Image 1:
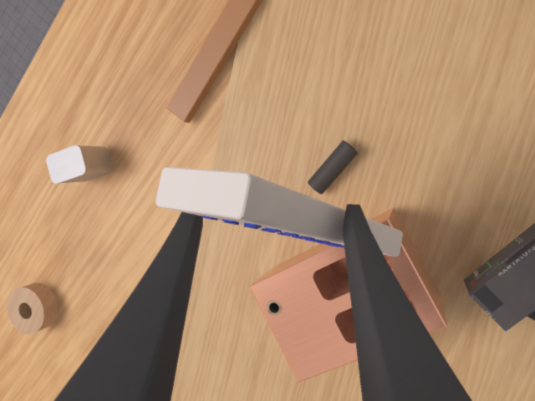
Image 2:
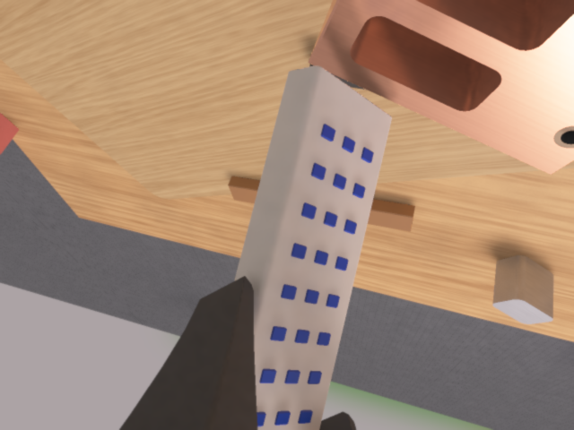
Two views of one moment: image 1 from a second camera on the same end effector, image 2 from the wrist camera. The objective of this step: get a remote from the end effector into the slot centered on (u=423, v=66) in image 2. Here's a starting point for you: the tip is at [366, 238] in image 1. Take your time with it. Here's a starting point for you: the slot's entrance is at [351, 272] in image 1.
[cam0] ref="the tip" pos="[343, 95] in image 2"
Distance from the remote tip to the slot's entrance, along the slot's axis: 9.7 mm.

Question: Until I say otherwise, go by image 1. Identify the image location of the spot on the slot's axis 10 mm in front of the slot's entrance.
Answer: [349, 277]
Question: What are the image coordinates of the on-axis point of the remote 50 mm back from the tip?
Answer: [322, 225]
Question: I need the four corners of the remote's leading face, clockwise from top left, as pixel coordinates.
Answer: [336, 222], [402, 231], [398, 256], [332, 244]
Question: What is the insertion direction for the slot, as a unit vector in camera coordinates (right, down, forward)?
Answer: [0.33, -0.09, 0.94]
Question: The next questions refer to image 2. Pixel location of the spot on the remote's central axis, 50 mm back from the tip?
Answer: [306, 244]
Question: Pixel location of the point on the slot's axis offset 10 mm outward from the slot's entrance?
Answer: [418, 89]
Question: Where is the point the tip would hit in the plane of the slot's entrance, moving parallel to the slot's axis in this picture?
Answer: [350, 74]
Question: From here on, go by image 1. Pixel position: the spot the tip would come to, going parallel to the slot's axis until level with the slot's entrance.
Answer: [367, 235]
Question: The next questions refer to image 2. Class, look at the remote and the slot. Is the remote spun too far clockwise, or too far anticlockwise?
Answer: clockwise
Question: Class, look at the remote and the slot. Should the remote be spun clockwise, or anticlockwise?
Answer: anticlockwise
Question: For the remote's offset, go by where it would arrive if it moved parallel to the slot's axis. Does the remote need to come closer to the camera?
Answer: Yes.
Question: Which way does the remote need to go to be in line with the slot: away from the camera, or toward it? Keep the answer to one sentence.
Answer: It needs to go toward the camera.
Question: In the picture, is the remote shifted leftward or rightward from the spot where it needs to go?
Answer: It's shifted leftward.
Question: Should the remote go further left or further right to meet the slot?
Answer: right
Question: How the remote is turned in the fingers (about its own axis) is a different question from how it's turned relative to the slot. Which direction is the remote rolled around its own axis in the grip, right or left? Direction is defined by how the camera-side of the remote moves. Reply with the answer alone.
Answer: Right
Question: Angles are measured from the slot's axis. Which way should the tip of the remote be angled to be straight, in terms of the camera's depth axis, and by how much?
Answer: Away from the camera, 23°
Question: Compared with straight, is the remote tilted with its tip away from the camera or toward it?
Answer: It's tilted with its tip toward the camera.
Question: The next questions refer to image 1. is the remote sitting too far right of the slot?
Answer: yes
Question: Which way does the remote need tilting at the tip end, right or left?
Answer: Left
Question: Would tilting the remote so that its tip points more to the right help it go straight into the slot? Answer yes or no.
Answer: no
